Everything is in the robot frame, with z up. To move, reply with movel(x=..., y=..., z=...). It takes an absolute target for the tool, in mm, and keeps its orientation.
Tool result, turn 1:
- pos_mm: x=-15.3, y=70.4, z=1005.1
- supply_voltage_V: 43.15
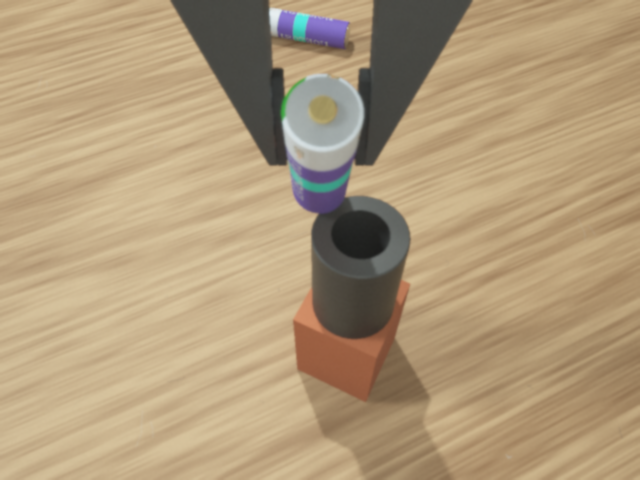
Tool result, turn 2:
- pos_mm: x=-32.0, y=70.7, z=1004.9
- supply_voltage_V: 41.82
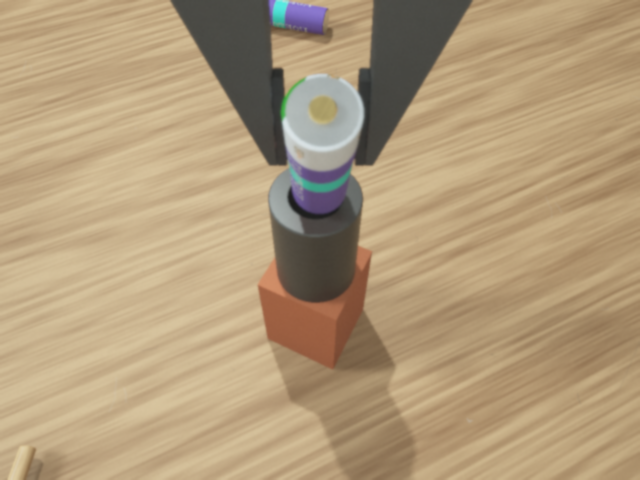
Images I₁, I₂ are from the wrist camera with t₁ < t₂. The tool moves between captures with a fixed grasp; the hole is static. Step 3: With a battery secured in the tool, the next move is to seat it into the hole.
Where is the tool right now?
x=-32.0, y=70.7, z=1004.9
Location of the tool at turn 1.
x=-15.3, y=70.4, z=1005.1
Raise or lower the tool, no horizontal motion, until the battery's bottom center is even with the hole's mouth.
movel(x=-32.0, y=70.7, z=1001.1)
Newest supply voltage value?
41.82 V
